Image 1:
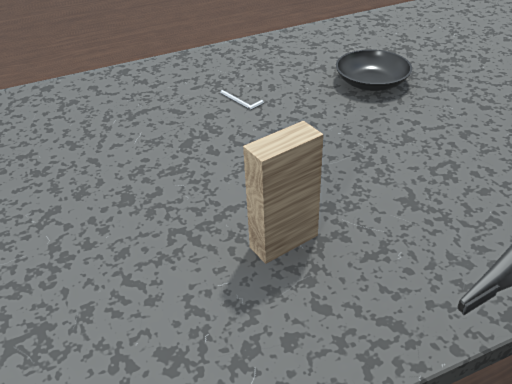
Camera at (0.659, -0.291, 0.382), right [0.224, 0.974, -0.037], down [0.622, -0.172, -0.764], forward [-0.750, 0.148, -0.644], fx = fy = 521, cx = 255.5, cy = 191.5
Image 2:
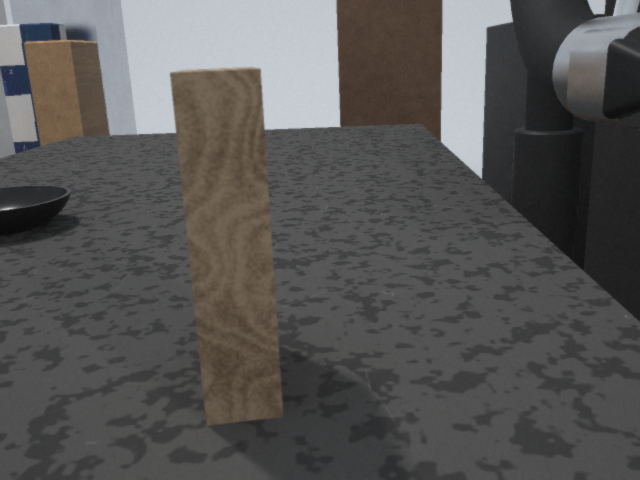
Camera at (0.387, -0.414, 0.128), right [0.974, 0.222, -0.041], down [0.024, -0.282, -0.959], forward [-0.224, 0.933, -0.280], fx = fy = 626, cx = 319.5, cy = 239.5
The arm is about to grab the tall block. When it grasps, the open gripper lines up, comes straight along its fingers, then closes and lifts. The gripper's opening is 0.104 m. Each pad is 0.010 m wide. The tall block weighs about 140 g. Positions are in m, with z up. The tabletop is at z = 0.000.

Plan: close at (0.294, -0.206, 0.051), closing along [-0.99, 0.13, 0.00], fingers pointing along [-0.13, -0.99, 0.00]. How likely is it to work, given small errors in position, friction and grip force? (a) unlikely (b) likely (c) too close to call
b
